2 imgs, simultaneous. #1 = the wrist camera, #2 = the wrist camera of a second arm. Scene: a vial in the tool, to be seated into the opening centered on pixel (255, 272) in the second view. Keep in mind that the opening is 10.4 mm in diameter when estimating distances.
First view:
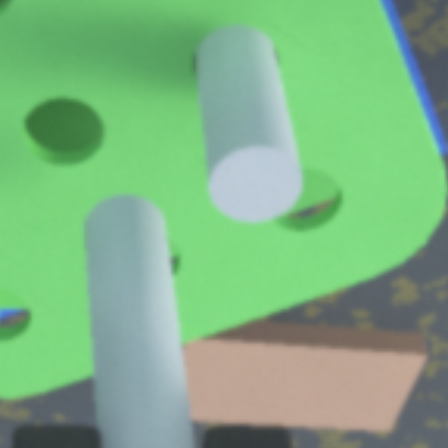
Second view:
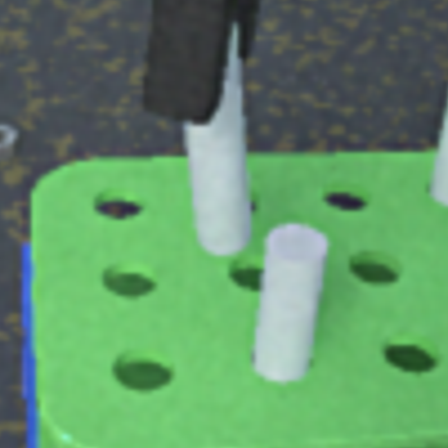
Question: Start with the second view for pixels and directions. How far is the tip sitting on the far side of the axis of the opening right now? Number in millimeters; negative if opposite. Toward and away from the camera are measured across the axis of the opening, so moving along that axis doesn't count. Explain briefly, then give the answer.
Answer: The second view: tip at (225, 238), opening at (255, 272)
The first view: tip at (123, 220), opening at (63, 132)
Let g be the gap along the axis, d the offset away from the second view's camera, and s the offset to the right in the second view
s ≈ -6.3 mm
In the second view it looks 5.3 mm out along the axis: 0.78 g + 0.63 d + 0.01 s = 5.3
In the first view it looks 7.9 mm across the axis (right is positive): -0.96 d - 0.29 s = 7.9
Solving: g = 12.0 mm, d = -6.3 mm
=> -6.3
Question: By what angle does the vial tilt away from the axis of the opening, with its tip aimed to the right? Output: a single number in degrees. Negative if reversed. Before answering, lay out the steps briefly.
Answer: Tip at (225, 238)
20 mm back along its center line: (216, 146)
If it were straight, that would be at (234, 144)
The difference has a component of 17.9 px to the left
At about 5.97 px/mm, that's 17.9 / 5.97 = 3.0 mm
Its rear end leans asin(3.0 / 20) = 9° that way, so its tip points to the right
=> 9
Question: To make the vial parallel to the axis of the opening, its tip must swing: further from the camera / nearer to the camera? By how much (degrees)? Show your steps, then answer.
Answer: If it were straight, the vial would be seen about 52° from end-on
It's seen about 51° from end-on
Its rear end leans 52 - 51 = 1° nearer to the camera, so its tip points further from the camera
=> nearer, 1°
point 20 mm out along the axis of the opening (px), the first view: (57, 230)
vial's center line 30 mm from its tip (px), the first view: (144, 425)
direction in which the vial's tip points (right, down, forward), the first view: [-0.09, -0.74, 0.66]
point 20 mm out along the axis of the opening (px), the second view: (266, 186)
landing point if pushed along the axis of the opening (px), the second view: (219, 290)
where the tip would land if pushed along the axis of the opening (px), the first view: (122, 163)
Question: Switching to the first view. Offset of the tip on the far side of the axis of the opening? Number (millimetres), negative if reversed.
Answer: 4.5
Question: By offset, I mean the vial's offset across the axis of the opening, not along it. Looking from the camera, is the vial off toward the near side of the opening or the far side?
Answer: Far side
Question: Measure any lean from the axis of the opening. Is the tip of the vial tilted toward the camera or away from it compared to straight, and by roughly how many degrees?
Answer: Toward the camera, 8°
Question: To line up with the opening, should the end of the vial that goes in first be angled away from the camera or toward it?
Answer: away
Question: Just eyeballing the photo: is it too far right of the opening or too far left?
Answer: It's too far right.
